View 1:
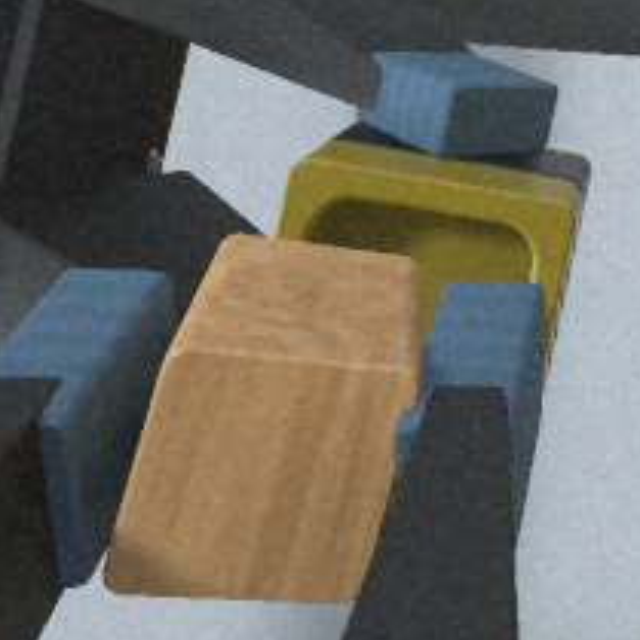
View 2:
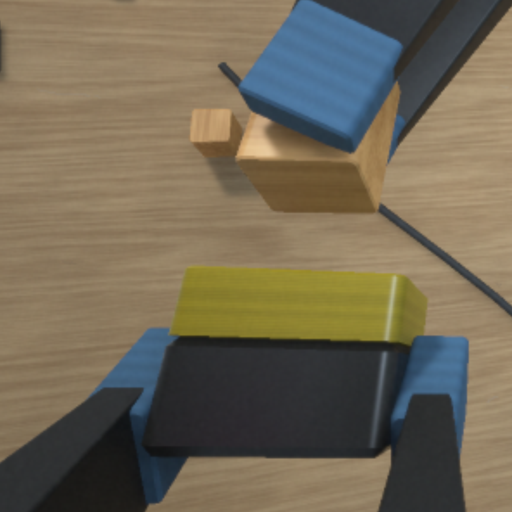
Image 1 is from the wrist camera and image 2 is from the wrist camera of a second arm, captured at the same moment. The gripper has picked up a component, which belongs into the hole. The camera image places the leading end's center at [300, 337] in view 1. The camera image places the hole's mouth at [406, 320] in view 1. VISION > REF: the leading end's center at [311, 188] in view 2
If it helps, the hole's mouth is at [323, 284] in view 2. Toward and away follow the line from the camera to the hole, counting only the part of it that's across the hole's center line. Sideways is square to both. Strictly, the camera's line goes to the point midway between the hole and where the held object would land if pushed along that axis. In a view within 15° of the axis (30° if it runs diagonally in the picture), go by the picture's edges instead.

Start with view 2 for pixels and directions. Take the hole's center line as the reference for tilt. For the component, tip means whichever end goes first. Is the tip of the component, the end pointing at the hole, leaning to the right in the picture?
No
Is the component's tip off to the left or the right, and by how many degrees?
The left, 3°
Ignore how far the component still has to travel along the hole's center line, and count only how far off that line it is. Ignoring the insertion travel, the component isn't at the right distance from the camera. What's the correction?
Move it farther from the camera.
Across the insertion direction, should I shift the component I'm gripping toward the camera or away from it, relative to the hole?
I should shift it away from the camera.
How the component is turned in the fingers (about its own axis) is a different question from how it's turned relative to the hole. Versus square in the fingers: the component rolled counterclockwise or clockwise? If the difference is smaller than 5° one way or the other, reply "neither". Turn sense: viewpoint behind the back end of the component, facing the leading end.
clockwise
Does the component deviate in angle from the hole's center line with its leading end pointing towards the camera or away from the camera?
towards
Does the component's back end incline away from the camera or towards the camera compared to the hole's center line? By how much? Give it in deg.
away, 13°
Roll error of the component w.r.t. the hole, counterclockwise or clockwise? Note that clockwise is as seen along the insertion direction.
clockwise
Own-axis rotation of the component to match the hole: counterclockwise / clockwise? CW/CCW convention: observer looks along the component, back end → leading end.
counterclockwise
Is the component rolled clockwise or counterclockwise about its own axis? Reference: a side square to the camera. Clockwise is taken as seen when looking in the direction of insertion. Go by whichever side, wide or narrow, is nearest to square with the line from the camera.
clockwise
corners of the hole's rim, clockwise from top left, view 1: [318, 194], [539, 231], [493, 445], [270, 412]
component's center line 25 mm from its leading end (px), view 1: [269, 473]
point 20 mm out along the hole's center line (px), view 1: [352, 403]
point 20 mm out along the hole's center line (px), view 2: [343, 167]
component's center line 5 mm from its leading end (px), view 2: [318, 161]
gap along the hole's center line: 14.0 mm
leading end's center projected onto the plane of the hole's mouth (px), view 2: [294, 277]
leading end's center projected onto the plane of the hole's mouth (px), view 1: [344, 287]
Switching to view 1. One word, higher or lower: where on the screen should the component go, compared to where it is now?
lower
